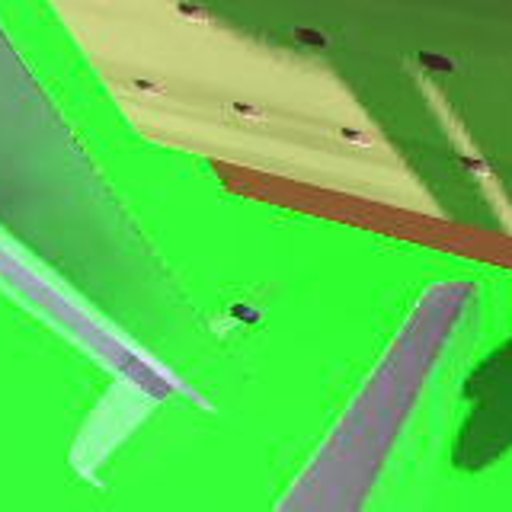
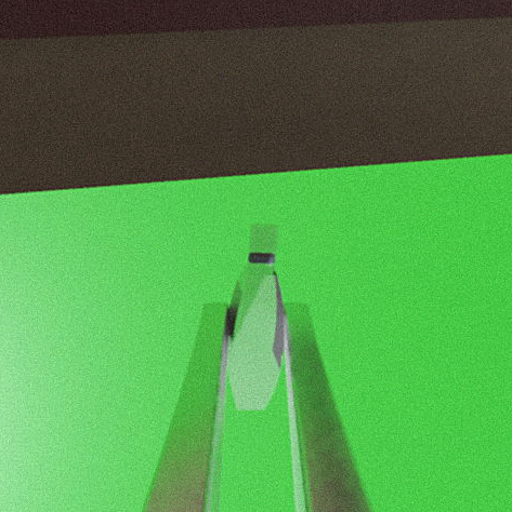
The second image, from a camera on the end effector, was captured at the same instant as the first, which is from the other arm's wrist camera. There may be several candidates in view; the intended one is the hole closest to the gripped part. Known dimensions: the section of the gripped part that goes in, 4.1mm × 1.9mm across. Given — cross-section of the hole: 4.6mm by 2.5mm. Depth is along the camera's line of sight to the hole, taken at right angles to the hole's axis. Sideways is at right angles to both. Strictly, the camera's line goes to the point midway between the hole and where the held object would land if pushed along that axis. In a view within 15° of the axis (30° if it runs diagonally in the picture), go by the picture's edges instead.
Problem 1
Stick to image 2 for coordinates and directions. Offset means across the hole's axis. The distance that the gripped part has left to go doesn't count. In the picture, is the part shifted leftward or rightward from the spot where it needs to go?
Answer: It's shifted rightward.
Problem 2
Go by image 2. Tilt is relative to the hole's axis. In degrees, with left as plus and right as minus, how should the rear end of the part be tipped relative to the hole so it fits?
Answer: -5°
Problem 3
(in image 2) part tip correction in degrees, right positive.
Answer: -5
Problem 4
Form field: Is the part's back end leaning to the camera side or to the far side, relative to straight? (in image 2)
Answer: The back end leans 4° to the camera side.
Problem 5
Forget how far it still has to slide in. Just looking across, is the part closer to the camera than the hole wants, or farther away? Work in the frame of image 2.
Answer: farther away
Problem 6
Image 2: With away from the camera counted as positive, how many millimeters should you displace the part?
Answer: -2.4 mm
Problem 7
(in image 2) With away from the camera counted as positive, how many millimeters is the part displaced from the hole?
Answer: 2.4 mm
